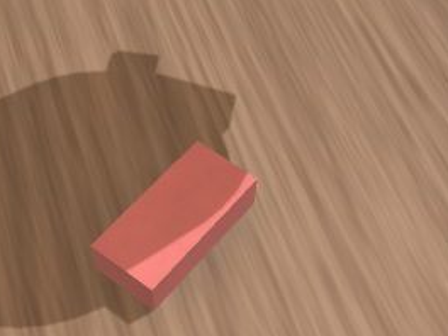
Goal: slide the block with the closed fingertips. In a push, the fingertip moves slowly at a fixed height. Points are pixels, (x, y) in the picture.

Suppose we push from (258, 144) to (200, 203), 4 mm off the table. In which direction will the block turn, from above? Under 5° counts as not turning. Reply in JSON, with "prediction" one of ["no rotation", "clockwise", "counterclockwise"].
{"prediction": "no rotation"}
